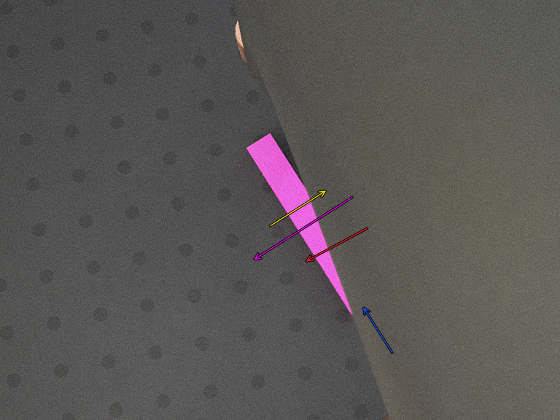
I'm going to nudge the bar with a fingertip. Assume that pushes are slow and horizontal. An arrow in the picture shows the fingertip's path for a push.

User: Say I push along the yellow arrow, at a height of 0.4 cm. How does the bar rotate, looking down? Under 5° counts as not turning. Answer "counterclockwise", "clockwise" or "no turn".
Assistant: clockwise
